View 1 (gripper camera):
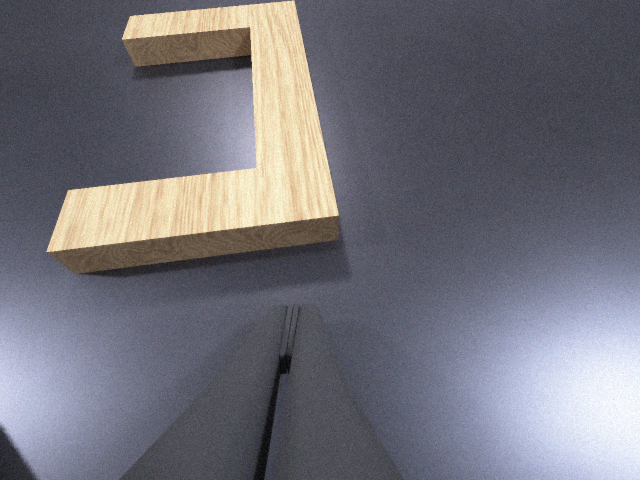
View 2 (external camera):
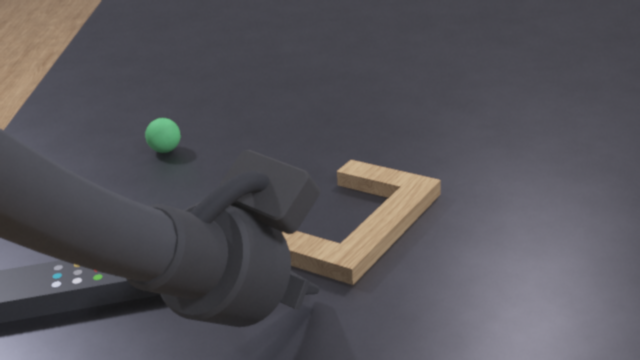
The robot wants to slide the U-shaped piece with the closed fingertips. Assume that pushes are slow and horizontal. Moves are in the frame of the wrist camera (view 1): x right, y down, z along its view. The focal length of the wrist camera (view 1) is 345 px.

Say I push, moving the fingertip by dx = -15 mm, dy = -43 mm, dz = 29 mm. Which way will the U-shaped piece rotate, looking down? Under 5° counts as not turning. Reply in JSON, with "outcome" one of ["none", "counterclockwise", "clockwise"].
{"outcome": "none"}

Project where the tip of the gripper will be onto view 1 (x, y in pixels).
(261, 184)

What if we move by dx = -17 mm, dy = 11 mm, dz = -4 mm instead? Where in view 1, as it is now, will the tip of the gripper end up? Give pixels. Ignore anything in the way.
(236, 353)
